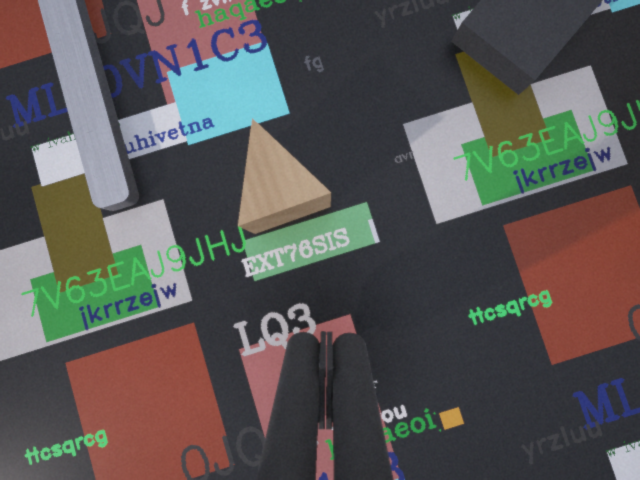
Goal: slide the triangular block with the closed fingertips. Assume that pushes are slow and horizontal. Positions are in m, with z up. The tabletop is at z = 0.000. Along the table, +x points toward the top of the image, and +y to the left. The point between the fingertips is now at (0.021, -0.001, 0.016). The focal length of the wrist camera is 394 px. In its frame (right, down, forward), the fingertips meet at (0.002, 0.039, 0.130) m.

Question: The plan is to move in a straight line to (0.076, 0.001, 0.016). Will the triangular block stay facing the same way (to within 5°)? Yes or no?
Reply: No
